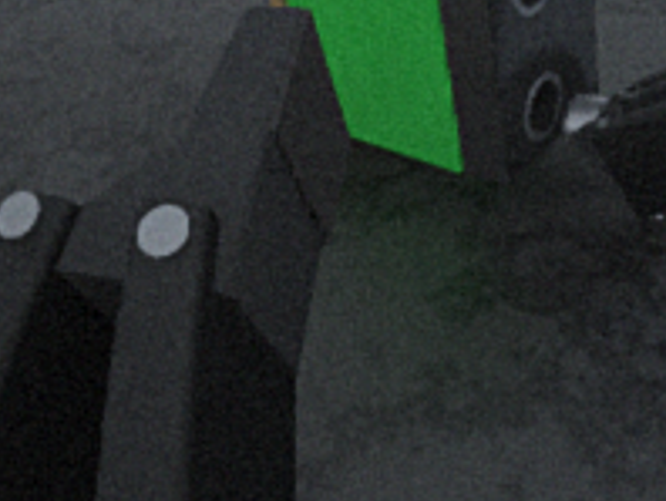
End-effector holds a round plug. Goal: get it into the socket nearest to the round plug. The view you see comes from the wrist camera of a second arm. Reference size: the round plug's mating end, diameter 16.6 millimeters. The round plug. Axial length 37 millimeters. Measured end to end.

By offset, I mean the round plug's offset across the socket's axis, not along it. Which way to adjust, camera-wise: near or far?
Near.
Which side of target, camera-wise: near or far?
Far.
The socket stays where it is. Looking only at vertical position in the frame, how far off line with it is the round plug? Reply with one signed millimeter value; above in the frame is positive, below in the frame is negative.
-1.6 mm
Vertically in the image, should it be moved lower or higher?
Higher
